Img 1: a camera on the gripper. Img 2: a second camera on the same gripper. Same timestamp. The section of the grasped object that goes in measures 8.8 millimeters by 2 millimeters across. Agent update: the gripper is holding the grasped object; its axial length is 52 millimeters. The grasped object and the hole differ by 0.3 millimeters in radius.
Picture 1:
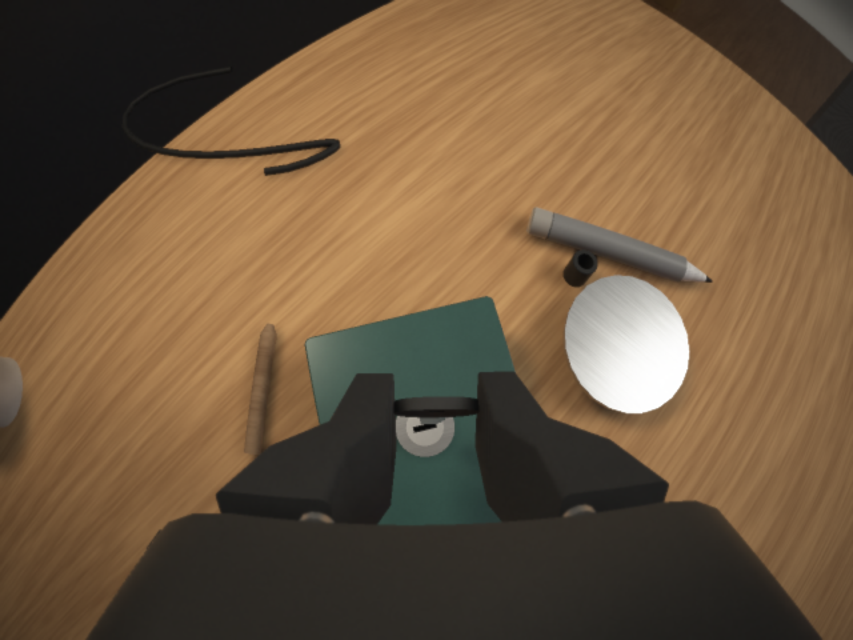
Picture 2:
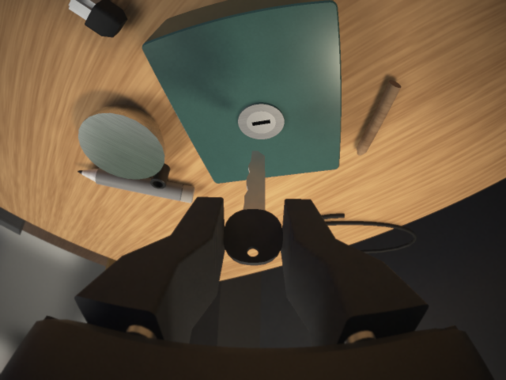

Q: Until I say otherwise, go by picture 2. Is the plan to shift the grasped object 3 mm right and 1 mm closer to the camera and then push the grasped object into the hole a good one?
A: Not yet. Roll the grasped object 13° counterclockwise, as seen from its rear end. Then make that move, and guide it straight in.
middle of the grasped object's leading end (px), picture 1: [433, 421]
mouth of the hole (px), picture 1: [424, 427]
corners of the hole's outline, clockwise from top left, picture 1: [412, 427], [435, 421], [437, 427], [414, 433]
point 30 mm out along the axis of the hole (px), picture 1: [425, 421]
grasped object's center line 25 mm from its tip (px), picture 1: [434, 414]
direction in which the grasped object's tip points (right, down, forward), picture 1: [0.01, 0.32, 0.95]
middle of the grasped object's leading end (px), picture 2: [255, 152]
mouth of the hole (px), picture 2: [261, 122]
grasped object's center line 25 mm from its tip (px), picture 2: [254, 198]
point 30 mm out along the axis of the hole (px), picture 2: [261, 168]
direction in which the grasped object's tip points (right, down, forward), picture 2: [0.03, -0.82, 0.58]
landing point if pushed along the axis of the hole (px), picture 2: [255, 123]
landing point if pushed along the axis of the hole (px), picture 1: [432, 425]
